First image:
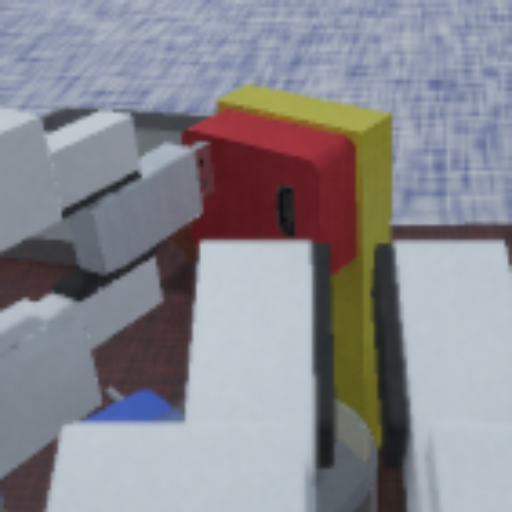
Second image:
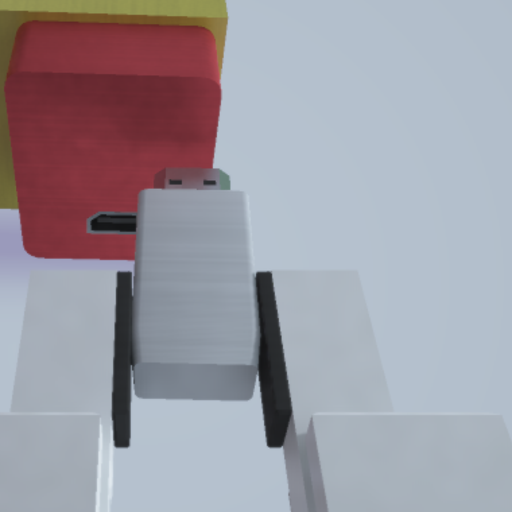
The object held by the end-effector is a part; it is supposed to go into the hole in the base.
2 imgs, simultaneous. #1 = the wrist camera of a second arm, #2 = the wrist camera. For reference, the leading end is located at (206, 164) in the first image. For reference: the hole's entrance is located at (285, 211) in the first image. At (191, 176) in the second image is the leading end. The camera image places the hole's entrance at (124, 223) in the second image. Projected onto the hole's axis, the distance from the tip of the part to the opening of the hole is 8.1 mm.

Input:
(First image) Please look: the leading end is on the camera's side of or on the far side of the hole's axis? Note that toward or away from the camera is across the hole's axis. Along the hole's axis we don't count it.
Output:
Far side
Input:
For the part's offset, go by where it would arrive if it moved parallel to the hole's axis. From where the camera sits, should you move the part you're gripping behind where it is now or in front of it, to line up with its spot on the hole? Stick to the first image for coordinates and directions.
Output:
In front
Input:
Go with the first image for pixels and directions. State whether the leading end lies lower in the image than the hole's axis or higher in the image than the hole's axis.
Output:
Higher
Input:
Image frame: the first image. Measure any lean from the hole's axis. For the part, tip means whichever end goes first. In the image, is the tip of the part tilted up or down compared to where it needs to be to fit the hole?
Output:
up
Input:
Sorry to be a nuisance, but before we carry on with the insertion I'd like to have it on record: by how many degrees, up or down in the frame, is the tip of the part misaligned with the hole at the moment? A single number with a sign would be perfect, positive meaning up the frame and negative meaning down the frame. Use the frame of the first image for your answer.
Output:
+2°
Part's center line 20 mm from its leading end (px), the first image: (157, 195)
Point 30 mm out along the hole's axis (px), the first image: (214, 258)
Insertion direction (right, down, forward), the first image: [0.58, -0.43, 0.69]
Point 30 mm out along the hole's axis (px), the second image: (121, 334)
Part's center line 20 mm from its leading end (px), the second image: (192, 254)
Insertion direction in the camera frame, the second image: [0.00, -0.74, 0.67]
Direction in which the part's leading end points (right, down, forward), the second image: [0.03, -0.75, 0.66]
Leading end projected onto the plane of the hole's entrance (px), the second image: (190, 149)
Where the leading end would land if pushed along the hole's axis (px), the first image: (225, 154)
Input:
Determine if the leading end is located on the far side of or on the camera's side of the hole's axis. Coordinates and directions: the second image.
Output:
Camera's side
